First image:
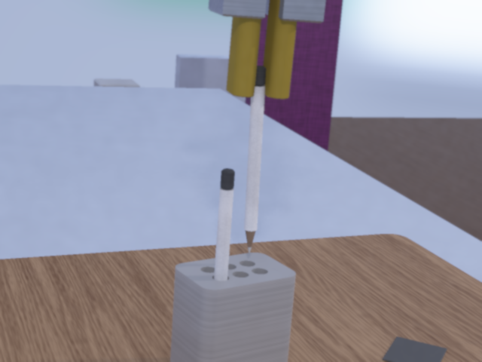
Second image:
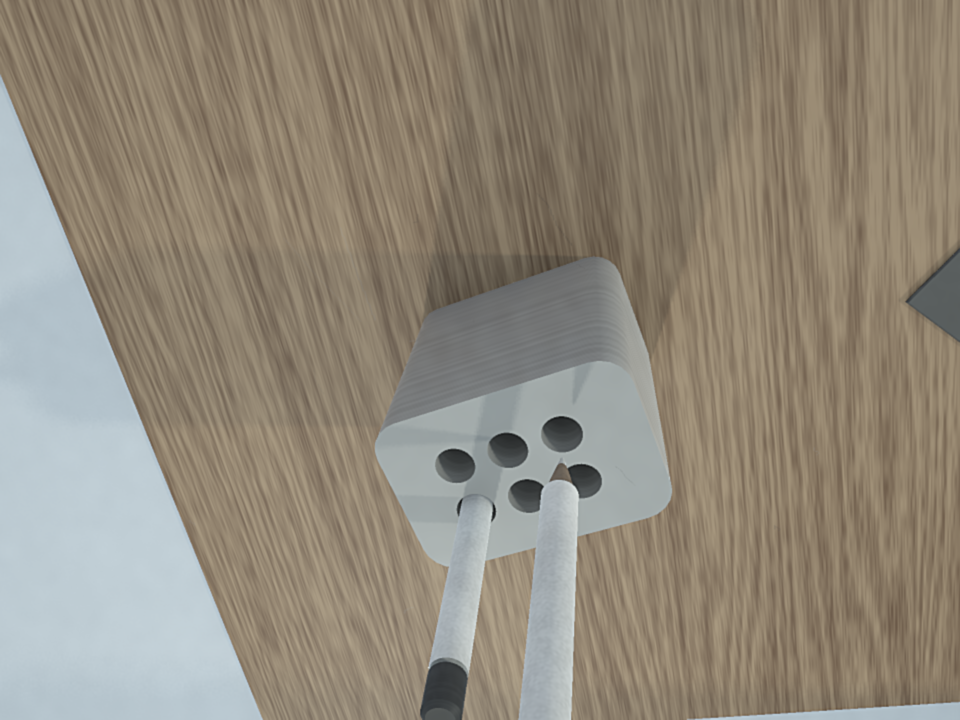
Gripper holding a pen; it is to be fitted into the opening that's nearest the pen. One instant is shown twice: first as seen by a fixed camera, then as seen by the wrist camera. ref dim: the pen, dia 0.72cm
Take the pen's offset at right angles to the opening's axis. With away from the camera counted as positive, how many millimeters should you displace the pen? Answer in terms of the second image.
-2 mm
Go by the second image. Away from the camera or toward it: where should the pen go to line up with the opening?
Toward it
